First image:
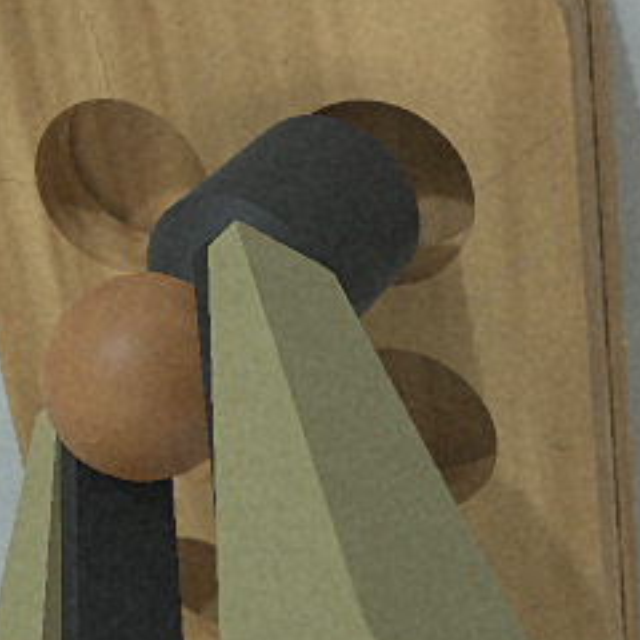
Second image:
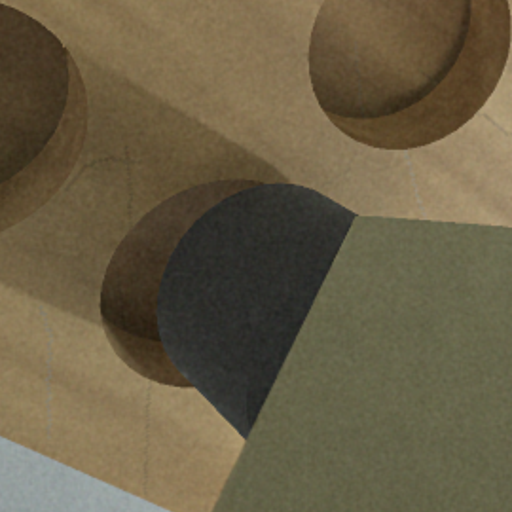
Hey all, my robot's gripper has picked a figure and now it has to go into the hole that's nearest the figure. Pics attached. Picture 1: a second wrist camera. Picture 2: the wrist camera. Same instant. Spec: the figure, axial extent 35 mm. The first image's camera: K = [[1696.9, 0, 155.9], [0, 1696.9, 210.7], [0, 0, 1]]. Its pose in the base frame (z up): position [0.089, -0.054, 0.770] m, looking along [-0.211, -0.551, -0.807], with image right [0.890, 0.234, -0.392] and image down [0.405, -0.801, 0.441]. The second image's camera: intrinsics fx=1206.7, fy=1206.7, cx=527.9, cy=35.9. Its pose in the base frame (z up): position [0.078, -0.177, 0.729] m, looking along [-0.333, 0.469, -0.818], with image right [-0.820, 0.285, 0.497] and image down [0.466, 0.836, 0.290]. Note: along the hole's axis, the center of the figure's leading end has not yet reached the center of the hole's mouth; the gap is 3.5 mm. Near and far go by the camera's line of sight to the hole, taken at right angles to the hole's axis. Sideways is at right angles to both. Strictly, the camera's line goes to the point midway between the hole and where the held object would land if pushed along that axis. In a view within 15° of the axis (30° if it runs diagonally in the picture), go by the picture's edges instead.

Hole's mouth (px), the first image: (372, 195)
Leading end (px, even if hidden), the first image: (332, 203)
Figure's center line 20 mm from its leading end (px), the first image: (206, 319)
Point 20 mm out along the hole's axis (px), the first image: (293, 313)
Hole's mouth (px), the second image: (218, 285)
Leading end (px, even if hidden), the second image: (261, 287)
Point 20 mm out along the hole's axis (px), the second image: (312, 434)
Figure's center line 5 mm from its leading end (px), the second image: (291, 311)
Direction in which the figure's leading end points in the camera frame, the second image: [-0.59, -0.16, 0.79]
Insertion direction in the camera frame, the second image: [-0.50, -0.29, 0.82]
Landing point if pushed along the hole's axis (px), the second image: (247, 266)
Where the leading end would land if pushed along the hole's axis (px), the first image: (345, 184)
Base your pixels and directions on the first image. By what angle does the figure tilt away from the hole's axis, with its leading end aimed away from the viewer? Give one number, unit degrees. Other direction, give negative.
-5
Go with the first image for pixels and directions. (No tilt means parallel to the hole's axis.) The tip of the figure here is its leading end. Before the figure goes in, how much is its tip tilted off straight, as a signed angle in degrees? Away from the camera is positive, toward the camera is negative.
-5°
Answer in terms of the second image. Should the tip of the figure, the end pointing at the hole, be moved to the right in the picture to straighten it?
Yes
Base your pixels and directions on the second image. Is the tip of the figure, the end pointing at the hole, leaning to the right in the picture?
No
